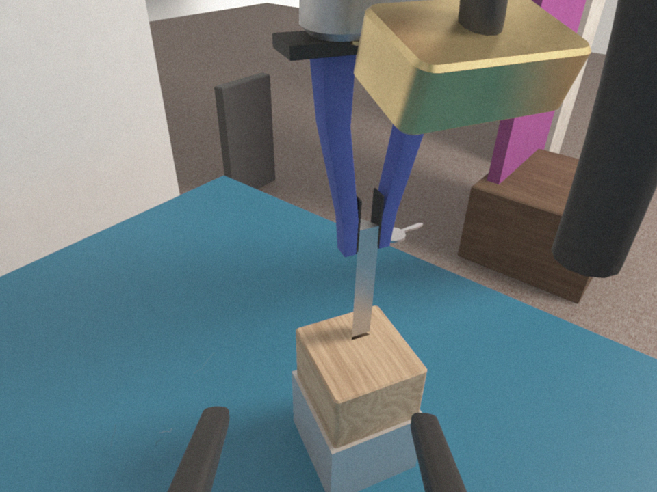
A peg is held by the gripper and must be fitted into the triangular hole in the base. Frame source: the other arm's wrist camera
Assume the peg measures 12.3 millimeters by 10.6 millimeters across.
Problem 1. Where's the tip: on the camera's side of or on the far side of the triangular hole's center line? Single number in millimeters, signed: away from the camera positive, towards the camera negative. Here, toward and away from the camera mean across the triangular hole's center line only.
0
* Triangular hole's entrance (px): (358, 333)
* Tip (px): (358, 330)
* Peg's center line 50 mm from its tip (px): (363, 264)
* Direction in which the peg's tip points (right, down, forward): [-0.02, 0.83, 0.56]
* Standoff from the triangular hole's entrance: 3 mm
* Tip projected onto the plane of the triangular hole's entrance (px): (358, 333)
